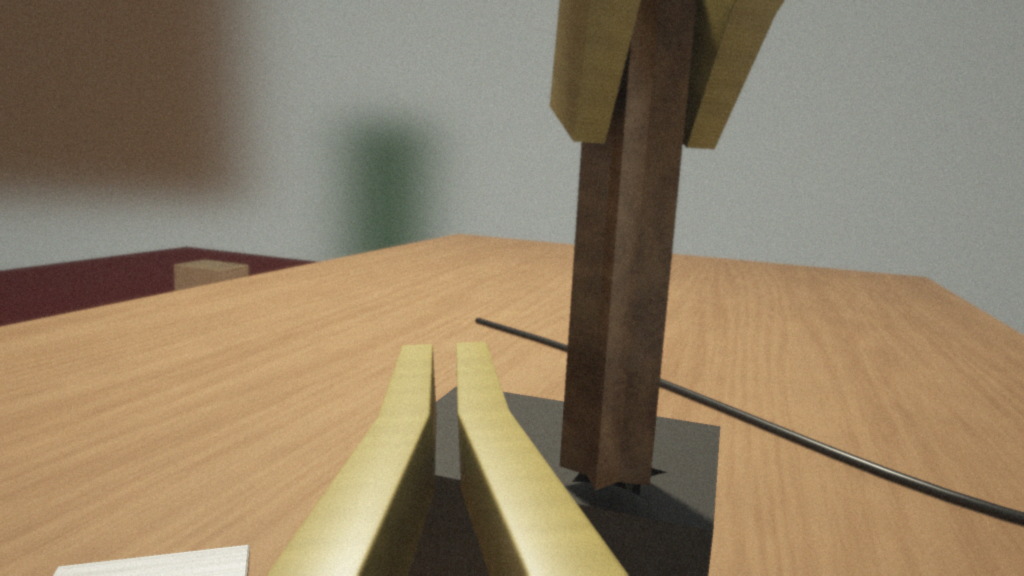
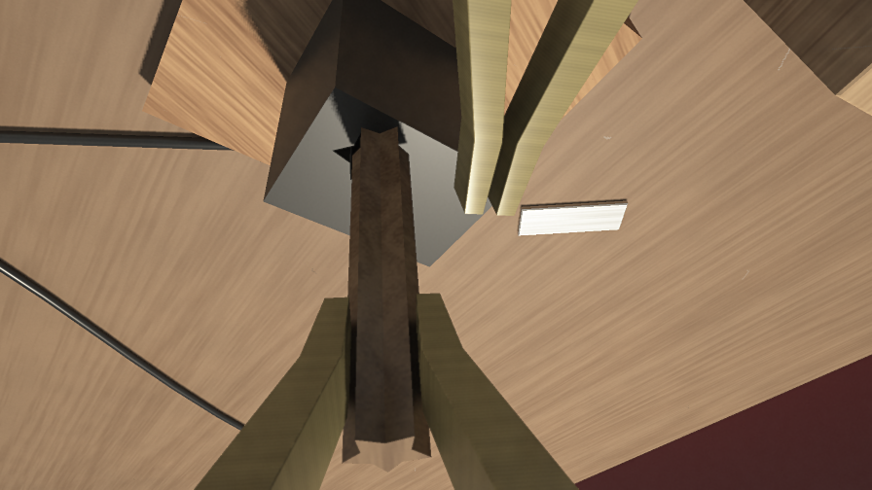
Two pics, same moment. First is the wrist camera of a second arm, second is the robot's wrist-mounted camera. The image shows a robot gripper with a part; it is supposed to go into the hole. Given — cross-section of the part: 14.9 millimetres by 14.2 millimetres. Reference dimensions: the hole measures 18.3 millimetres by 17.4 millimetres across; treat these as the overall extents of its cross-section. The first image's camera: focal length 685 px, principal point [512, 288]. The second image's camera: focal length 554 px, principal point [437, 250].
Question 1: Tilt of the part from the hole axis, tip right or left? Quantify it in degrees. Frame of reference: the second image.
0°
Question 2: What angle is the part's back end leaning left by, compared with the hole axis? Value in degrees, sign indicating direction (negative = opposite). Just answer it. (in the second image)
0
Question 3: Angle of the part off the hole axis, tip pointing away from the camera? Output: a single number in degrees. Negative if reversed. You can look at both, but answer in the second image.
1
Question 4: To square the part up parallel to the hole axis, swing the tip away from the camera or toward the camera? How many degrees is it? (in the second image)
toward, 1°
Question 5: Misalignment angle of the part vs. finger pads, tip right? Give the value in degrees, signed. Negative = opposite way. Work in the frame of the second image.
0
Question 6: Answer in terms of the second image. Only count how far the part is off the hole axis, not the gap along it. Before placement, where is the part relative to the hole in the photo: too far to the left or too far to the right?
It's too far to the right.
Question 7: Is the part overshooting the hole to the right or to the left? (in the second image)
right
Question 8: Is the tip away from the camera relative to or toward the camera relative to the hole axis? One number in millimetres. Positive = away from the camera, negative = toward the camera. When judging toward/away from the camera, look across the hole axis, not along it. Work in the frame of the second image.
-5.8
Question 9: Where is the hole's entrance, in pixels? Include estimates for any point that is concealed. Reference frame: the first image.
[613, 469]
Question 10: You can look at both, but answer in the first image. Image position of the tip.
[607, 469]
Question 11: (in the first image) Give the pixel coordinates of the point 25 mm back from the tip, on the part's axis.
[619, 322]
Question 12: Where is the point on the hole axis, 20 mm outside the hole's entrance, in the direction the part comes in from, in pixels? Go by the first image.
[622, 359]
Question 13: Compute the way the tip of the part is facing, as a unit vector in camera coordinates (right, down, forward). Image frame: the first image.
[-0.05, 0.98, 0.20]
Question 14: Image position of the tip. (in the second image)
[380, 147]
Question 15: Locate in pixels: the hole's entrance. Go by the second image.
[367, 157]
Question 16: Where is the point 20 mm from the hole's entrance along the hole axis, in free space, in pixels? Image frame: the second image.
[366, 208]
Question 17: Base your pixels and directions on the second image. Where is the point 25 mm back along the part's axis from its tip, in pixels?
[381, 213]
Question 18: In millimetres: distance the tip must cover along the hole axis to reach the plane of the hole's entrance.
2.9 mm
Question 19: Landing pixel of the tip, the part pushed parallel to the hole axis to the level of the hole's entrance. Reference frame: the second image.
[380, 140]
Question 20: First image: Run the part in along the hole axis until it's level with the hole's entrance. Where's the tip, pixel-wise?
[605, 485]
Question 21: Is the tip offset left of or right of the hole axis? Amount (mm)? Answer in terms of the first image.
left, 1.0 mm
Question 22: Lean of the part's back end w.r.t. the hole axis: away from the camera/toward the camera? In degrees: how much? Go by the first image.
toward, 1°
